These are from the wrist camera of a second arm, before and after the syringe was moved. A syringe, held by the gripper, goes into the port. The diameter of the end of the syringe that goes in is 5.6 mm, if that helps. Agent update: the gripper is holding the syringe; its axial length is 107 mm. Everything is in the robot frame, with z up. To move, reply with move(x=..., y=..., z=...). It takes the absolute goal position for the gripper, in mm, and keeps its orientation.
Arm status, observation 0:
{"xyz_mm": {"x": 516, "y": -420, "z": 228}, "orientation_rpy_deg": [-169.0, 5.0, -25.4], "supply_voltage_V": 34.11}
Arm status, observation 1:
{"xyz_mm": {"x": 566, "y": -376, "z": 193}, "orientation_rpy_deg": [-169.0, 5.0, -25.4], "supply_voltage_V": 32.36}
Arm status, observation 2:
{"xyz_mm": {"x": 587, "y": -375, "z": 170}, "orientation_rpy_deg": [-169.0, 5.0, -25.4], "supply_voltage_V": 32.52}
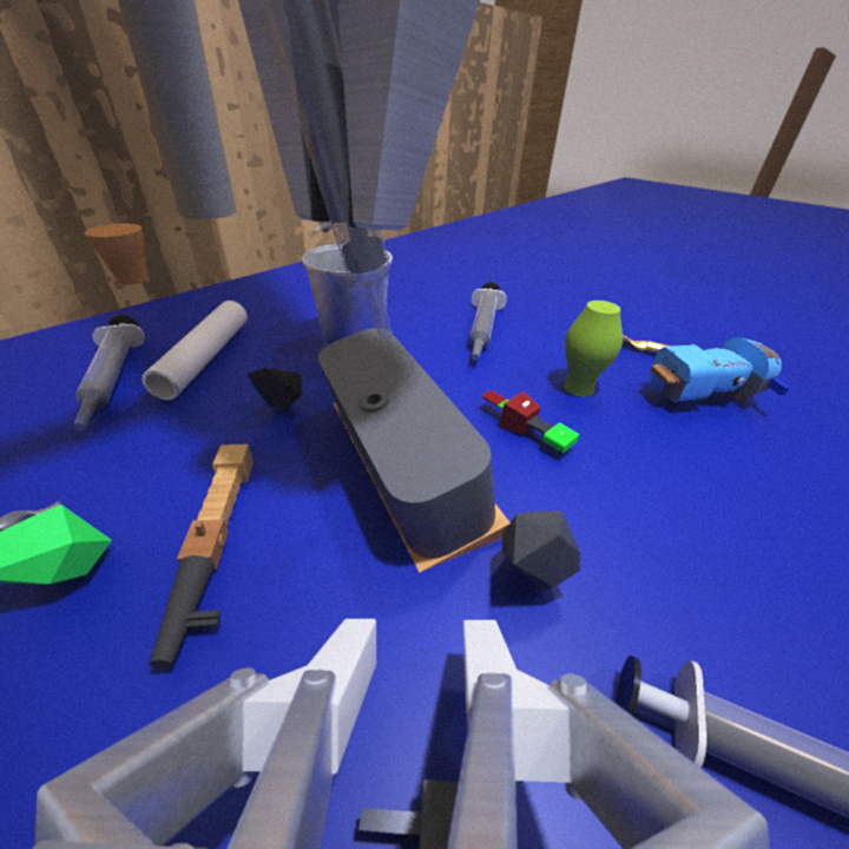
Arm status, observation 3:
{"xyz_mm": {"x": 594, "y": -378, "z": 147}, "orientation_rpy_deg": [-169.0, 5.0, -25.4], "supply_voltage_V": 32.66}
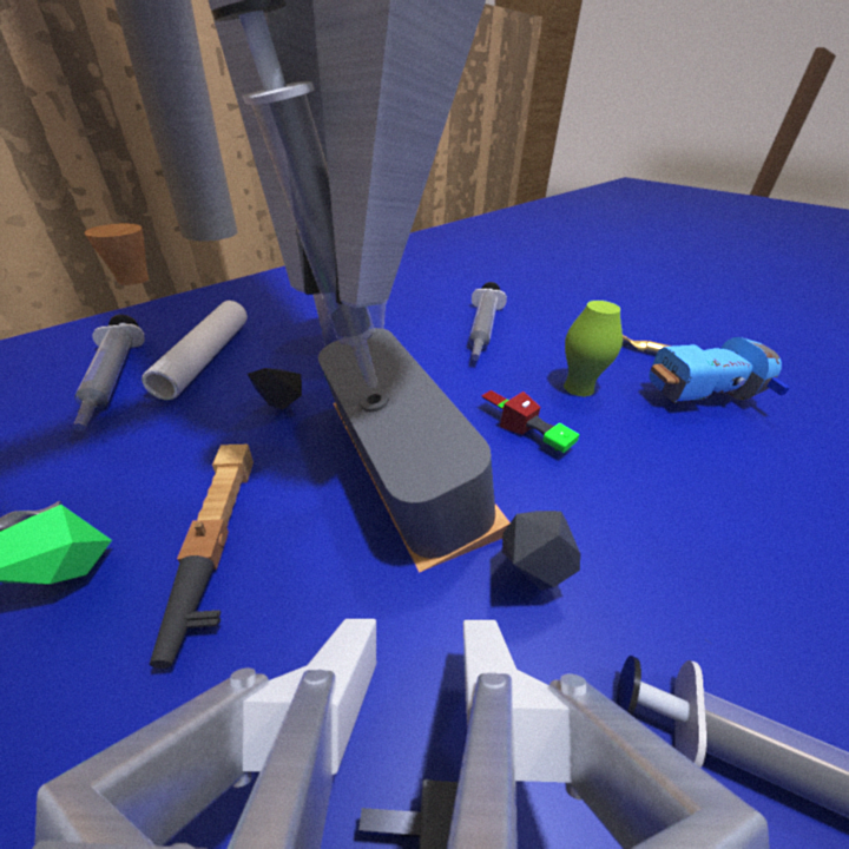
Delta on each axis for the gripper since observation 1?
{"x": 28, "y": -2, "z": -46}
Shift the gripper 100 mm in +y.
move(x=594, y=-278, z=147)
